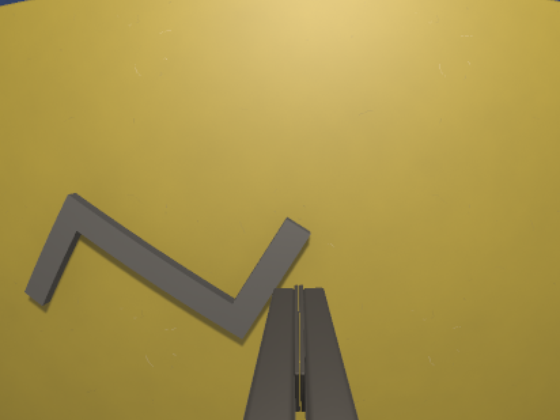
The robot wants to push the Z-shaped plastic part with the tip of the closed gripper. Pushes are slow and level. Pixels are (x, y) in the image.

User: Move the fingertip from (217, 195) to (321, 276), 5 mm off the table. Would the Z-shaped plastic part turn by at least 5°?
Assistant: Yes.
